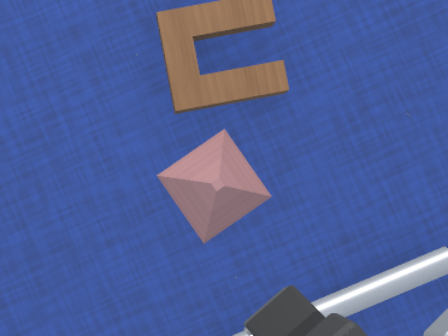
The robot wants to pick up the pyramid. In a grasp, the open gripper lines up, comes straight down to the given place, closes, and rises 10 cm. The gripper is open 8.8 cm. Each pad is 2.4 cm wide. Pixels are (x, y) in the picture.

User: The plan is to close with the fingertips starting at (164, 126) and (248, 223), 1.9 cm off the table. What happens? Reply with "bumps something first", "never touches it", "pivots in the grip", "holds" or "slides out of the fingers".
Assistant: slides out of the fingers
